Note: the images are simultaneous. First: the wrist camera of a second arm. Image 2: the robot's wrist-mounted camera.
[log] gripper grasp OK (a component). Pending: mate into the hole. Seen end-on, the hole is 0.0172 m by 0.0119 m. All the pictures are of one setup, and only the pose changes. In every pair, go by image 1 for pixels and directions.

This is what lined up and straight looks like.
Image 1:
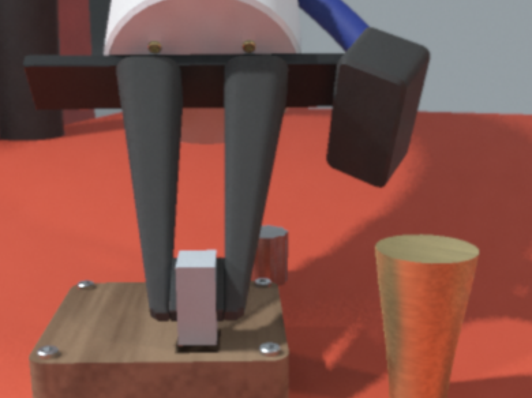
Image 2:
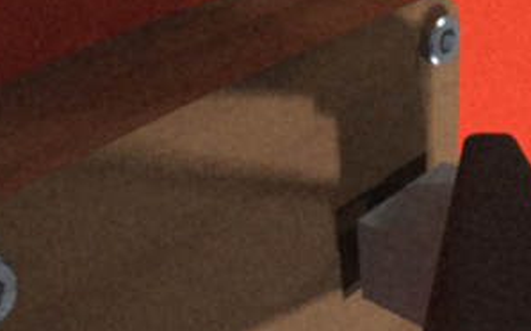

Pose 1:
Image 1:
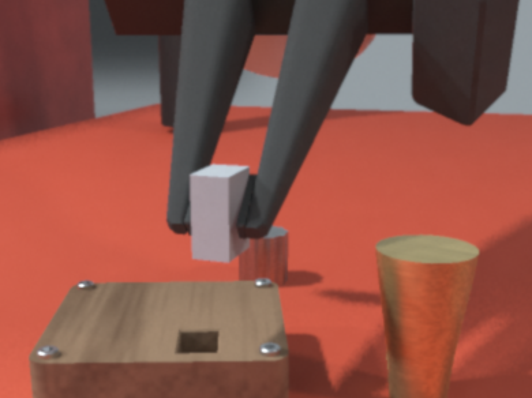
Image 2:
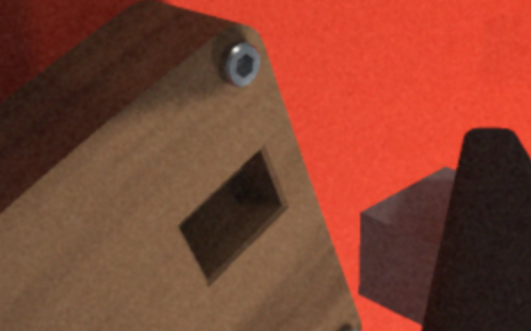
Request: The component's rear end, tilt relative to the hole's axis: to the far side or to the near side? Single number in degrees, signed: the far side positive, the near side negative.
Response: 0
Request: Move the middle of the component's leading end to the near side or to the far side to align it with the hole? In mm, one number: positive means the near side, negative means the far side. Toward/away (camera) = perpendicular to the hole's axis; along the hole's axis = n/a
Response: -5.0
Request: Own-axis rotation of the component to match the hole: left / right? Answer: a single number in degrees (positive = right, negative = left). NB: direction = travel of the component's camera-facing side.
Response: +21
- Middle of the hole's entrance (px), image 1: (198, 340)
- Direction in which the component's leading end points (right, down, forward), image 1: [0.01, 0.96, 0.27]
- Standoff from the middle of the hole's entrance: 29.1 mm

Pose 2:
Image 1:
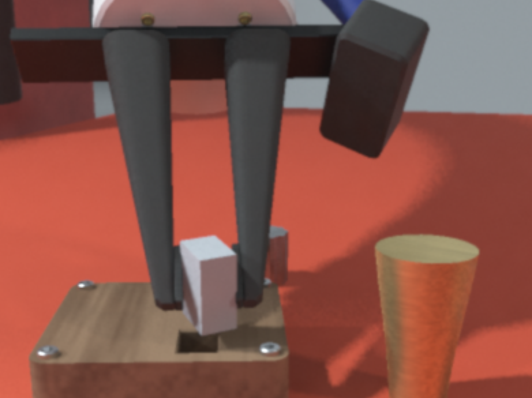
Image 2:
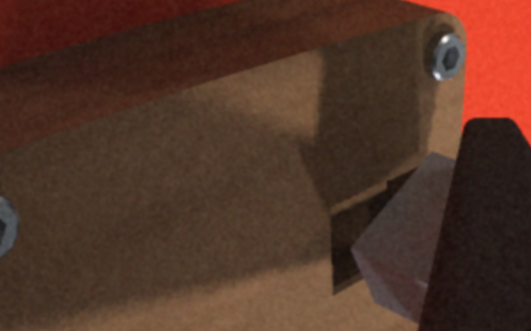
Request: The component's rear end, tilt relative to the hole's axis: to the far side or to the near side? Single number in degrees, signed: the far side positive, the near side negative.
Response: -5
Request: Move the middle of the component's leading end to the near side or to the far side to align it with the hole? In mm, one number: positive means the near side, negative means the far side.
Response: +2.2
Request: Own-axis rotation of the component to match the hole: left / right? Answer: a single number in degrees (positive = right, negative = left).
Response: -23
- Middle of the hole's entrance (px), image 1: (198, 340)
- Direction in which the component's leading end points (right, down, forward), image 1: [0.00, 0.93, 0.36]
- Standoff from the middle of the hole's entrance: 5.5 mm

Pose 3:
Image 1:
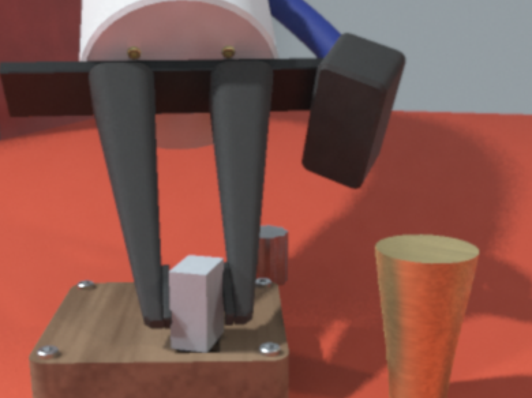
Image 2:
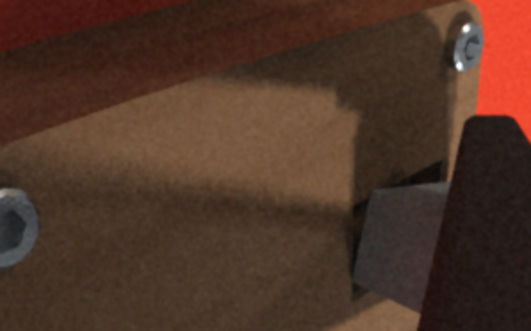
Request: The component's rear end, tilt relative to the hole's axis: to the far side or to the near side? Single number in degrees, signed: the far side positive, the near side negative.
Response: 0
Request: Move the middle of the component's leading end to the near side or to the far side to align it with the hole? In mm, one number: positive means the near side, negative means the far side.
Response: +0.1
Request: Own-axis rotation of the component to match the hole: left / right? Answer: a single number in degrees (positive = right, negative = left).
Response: +17
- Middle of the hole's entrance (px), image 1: (198, 340)
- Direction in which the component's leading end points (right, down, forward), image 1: [0.00, 0.96, 0.27]
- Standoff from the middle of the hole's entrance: 0.2 mm

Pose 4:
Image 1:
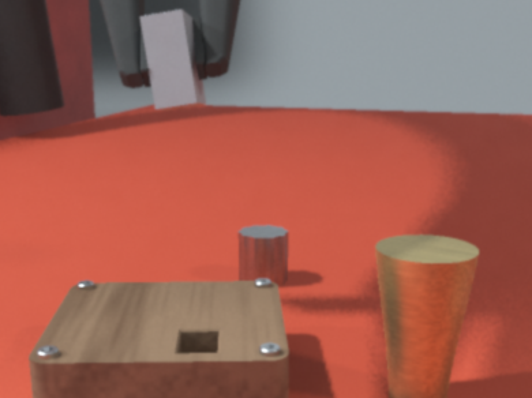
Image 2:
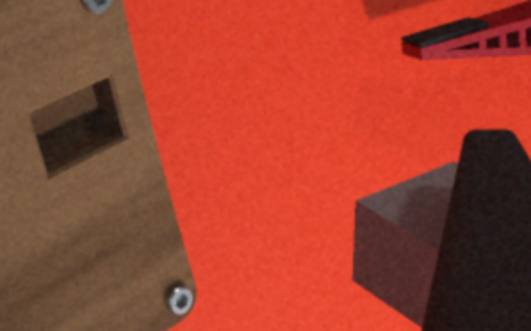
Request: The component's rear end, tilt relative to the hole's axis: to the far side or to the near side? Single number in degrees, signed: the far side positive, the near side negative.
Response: +9
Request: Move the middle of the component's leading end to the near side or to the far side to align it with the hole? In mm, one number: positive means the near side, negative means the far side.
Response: -4.2
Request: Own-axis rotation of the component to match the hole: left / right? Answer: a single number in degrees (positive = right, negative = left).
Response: +6
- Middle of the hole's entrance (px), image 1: (198, 340)
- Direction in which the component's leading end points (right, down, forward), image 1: [0.15, 0.98, 0.13]
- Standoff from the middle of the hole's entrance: 70.7 mm

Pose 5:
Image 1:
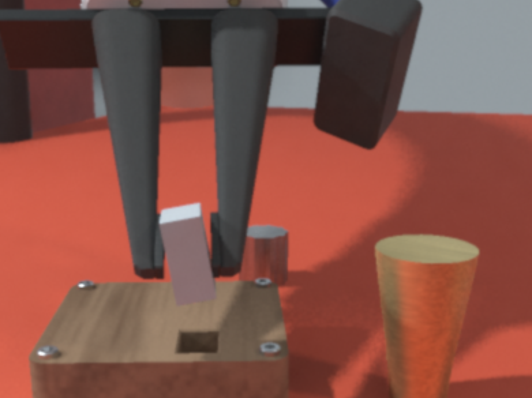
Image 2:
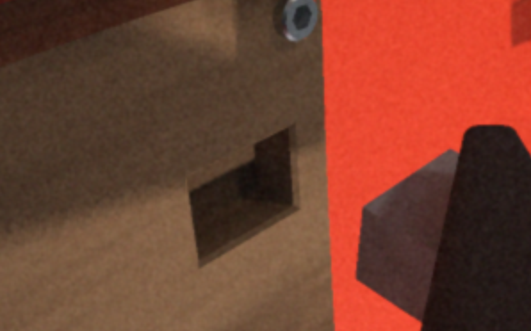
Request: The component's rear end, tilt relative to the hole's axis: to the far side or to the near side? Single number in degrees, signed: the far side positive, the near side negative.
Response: +1
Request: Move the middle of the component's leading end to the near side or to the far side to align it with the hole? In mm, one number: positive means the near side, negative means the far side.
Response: -8.5
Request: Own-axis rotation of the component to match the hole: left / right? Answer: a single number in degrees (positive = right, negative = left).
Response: -3
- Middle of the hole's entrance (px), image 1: (198, 340)
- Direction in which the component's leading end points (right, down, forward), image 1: [0.17, 0.95, 0.26]
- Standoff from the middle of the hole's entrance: 18.4 mm
